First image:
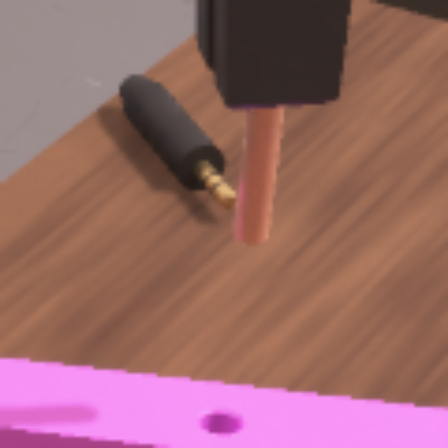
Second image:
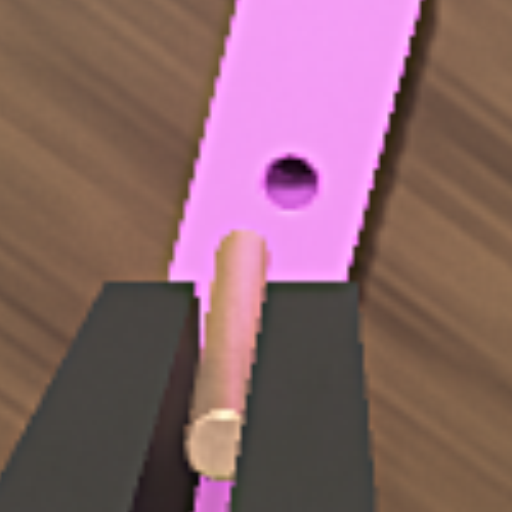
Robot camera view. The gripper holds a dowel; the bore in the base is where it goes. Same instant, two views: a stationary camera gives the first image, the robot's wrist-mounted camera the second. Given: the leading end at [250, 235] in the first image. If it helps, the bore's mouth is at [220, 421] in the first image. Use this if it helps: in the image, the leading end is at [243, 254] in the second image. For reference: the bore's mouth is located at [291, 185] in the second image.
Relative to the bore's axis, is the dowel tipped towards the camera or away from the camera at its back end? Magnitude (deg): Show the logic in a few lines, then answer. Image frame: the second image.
If it were straight, the dowel would be seen about 19° from end-on
It's seen about 20° from end-on
Its back end leans 20 - 19 = 1° away from the camera, so its leading end points towards the camera
=> away, 1°

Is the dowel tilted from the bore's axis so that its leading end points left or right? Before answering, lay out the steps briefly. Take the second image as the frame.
Leading end at [243, 254]
30 mm back along its center line: [228, 388]
If it were straight, that would be at [213, 380]
The difference has a component of 16.6 px right
At about 13.27 px/mm, that's 16.6 / 13.27 = 1.3 mm
Its back end leans asin(1.3 / 30) = 2° that way, so its leading end points left
=> left
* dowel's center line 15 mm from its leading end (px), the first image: [261, 145]
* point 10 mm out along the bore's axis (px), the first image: [227, 364]
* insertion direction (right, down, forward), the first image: [-0.05, 0.84, 0.54]
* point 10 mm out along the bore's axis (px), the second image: [287, 210]
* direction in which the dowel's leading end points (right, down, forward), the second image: [-0.04, -0.17, 0.98]
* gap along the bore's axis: 30.0 mm
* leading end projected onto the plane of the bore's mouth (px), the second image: [262, 170]
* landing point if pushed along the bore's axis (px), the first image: [227, 409]

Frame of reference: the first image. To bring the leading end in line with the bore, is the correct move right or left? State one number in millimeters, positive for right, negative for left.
-0.8
